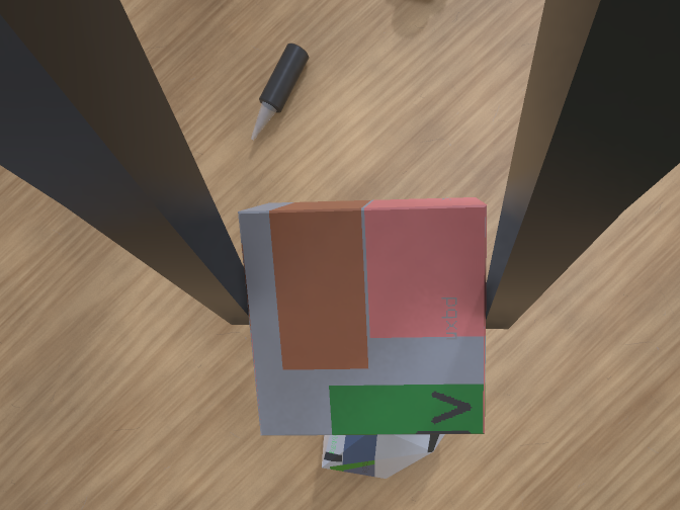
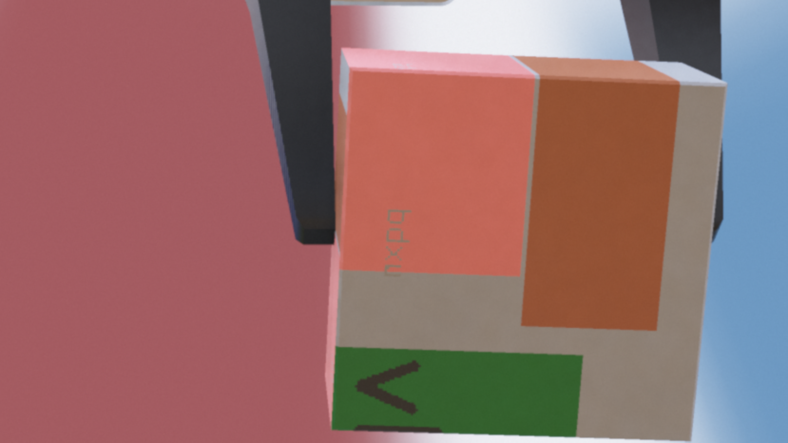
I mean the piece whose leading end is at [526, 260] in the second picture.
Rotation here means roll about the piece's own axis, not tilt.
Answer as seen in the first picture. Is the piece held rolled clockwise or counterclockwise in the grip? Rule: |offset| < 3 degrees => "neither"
neither

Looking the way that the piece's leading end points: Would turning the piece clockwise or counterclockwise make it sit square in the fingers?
clockwise

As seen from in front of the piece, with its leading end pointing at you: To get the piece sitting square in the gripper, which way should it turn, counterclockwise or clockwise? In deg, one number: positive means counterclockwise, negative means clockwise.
2.0
